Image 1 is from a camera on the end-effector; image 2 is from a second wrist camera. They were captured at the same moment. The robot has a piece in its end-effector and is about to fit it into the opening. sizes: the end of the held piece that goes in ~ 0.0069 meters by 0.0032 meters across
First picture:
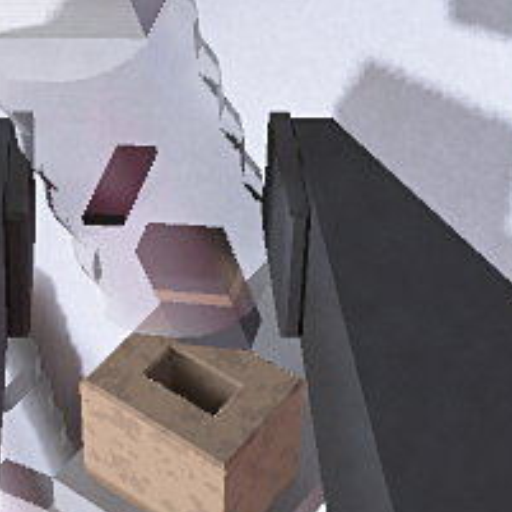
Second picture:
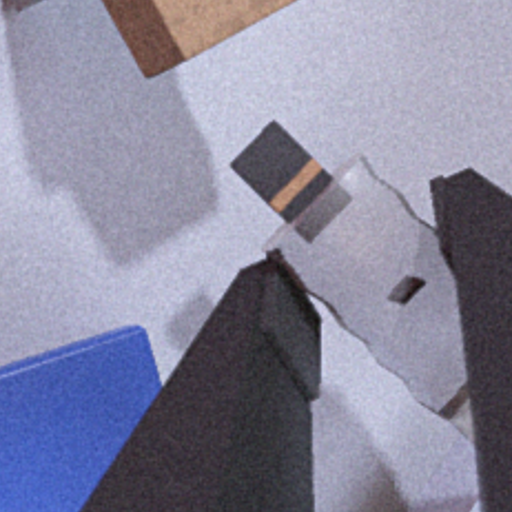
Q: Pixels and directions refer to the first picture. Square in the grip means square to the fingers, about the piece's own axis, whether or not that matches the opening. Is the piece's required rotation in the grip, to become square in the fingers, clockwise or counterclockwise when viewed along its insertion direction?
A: Counterclockwise

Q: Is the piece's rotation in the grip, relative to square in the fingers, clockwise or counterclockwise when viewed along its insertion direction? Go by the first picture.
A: Clockwise

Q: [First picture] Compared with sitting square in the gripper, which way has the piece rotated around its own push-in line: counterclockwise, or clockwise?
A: It has rotated clockwise, by 22 degrees.

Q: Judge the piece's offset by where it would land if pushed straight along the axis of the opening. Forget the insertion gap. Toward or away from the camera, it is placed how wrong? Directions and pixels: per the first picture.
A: Too much toward the camera

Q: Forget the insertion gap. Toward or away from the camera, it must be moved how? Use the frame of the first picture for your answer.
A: Away from the camera

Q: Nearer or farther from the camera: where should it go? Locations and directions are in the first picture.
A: farther

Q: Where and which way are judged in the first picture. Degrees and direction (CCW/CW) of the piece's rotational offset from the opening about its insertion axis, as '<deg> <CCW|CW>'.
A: 16 CCW

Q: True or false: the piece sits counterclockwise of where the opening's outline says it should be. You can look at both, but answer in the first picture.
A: True.

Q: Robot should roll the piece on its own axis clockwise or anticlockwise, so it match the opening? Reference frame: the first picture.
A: clockwise

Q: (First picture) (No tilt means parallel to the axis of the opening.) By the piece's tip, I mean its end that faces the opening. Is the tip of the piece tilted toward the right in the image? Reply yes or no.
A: yes

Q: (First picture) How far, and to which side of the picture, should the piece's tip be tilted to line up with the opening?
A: 17° to the left

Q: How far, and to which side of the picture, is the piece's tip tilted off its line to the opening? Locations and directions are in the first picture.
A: 17° to the right

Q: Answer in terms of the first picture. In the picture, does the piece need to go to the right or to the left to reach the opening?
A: It needs to go to the left.

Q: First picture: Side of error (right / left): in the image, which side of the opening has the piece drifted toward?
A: Right
